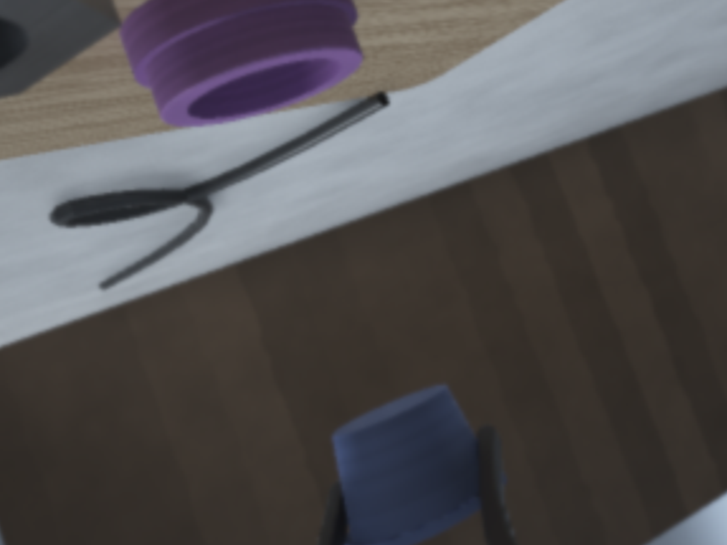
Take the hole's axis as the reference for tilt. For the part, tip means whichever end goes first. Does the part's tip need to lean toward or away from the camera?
It needs to lean toward the camera.

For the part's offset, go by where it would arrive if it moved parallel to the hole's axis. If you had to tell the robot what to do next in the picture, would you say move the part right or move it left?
I'd say move it left.

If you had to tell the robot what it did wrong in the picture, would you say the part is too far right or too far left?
I'd say it's too far right.

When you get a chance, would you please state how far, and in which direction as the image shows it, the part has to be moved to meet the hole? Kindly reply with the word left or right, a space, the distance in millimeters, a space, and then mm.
left 1.0 mm

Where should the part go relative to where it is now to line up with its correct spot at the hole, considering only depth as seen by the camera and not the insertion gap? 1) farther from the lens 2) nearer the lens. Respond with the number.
1

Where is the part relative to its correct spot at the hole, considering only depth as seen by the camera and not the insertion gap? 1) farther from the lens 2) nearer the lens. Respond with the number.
2

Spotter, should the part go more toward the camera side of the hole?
No
